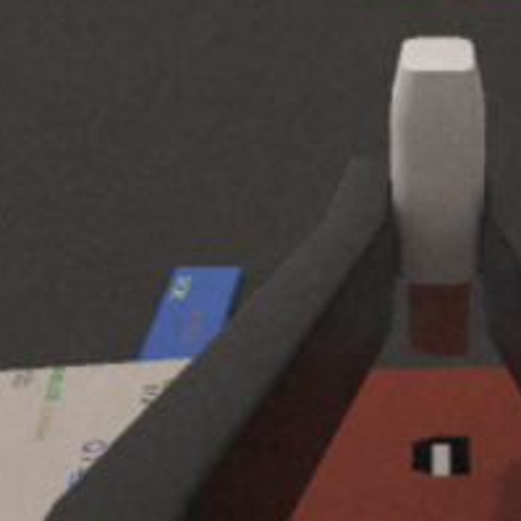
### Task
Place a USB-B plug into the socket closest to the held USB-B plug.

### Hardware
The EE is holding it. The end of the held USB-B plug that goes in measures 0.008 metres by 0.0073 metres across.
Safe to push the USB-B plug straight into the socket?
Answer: Yes. It's lined up and straight, so push it straight in.
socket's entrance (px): (440, 455)
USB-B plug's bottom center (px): (438, 339)
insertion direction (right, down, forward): [0.00, 0.89, 0.46]
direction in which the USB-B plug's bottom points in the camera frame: [0.00, 0.89, 0.46]
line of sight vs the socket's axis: 52 deg
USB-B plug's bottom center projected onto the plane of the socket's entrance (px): (439, 455)
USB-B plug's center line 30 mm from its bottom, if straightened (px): (437, 117)
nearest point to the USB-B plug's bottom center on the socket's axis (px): (440, 339)
